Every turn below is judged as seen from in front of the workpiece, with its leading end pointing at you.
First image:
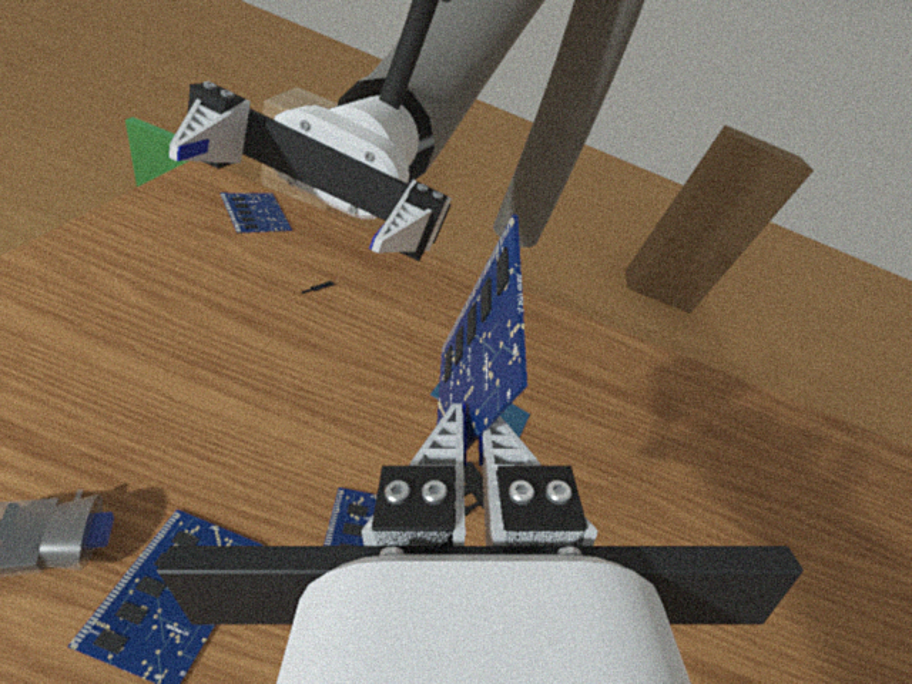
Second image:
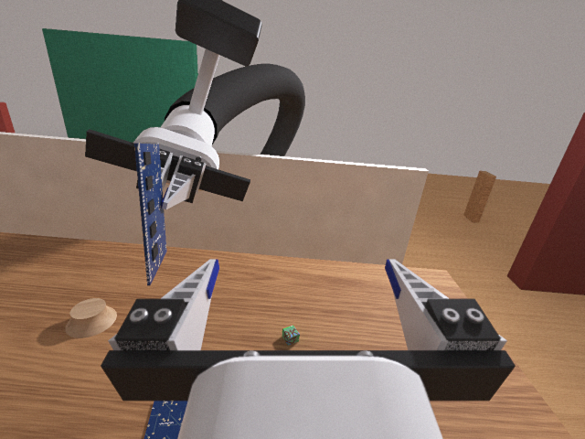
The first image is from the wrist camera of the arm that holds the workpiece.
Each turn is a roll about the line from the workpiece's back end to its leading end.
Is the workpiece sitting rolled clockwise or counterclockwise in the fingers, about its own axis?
Counterclockwise

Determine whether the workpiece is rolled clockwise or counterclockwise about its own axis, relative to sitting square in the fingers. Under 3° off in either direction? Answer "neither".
Counterclockwise

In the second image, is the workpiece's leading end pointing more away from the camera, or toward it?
Toward
